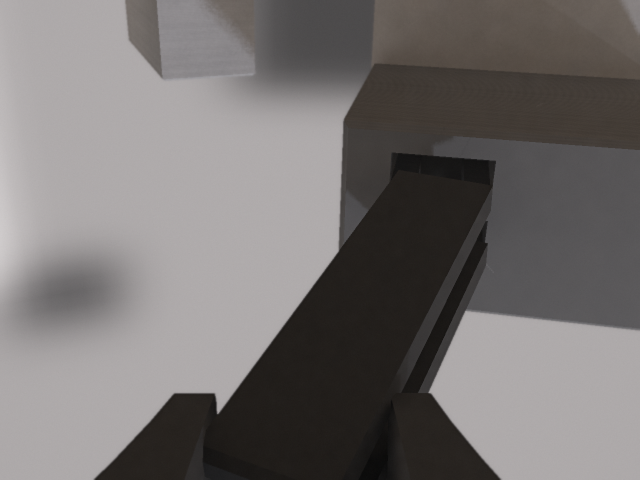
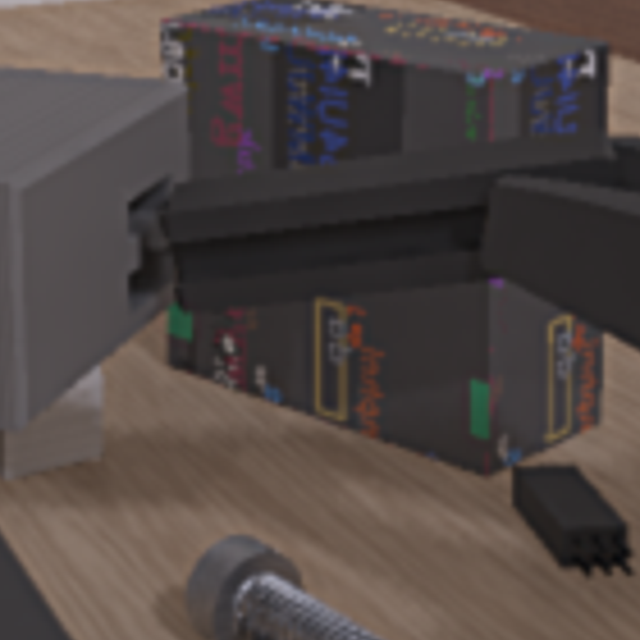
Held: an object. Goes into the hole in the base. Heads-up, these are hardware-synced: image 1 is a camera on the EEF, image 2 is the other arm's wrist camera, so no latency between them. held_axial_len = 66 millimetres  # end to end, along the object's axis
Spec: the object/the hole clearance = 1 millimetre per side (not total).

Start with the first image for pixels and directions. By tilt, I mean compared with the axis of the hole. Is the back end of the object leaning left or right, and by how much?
Left, 15°
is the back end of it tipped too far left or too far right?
left
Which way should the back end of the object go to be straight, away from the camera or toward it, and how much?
Toward the camera, 10 degrees.
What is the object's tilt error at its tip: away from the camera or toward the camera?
The tip is off by 10° toward the camera.
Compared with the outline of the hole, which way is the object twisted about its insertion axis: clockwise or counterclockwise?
It's twisted counterclockwise.
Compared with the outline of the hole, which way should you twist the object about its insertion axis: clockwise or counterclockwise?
Twist it clockwise.
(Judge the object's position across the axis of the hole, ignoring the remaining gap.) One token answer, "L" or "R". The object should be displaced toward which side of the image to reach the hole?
L
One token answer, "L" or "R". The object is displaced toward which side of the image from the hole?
R
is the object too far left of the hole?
no
